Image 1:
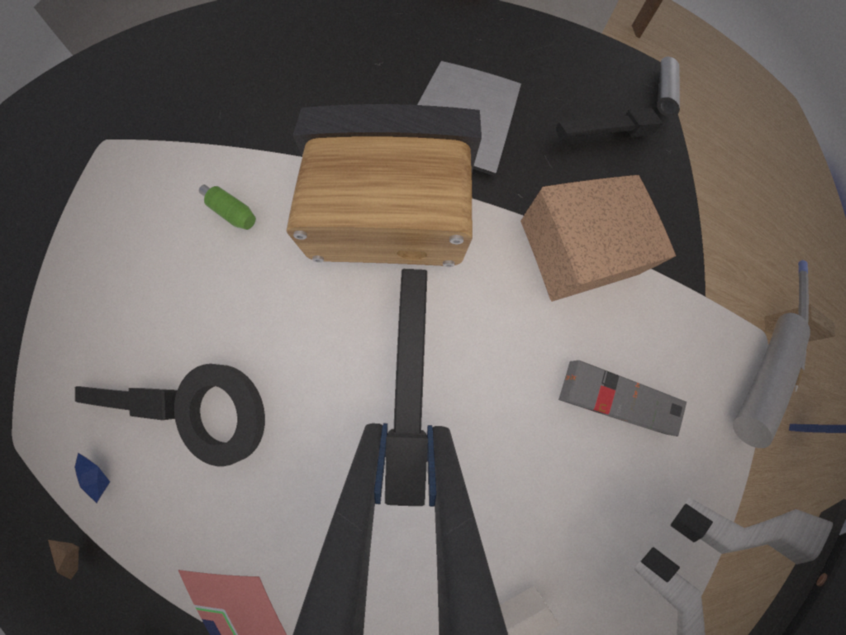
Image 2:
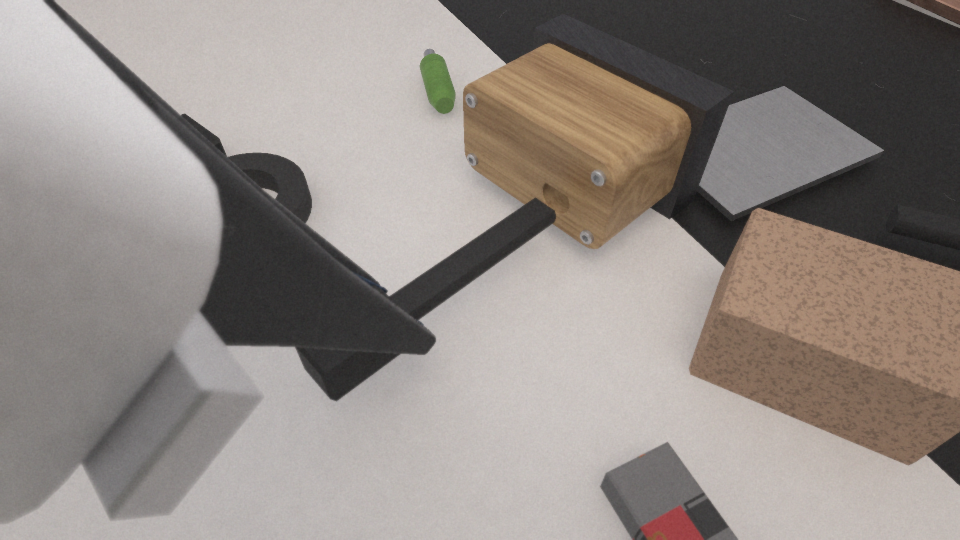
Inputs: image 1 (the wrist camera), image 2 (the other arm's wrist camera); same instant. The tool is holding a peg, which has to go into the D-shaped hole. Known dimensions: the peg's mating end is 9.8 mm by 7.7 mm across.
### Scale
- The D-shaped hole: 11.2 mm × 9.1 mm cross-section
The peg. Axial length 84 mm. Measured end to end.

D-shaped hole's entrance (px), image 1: (412, 254)
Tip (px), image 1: (414, 271)
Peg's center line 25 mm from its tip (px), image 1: (411, 338)
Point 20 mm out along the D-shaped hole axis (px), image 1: (409, 306)
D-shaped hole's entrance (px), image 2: (555, 198)
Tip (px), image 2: (544, 210)
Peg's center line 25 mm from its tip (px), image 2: (485, 251)
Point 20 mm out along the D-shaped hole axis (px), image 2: (510, 229)
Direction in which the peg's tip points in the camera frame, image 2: [0.73, -0.52, 0.45]
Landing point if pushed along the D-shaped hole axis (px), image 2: (558, 200)
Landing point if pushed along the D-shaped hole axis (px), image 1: (415, 254)
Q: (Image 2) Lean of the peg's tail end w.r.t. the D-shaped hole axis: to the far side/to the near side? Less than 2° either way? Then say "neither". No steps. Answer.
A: neither
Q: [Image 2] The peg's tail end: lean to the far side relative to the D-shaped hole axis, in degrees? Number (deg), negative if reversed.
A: -0.3
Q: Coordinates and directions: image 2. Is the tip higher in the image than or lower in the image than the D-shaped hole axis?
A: Lower
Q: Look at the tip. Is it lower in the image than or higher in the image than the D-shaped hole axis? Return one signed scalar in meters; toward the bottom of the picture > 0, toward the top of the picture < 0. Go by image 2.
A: 0.0010
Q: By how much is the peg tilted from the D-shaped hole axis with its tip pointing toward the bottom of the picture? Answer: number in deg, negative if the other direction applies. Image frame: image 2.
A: 0.2
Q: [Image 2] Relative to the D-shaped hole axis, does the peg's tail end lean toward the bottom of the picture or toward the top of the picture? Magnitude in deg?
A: Up, 0.2°
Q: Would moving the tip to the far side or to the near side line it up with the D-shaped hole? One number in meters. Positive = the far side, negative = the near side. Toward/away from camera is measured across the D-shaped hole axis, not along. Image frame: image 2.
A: 0.0007
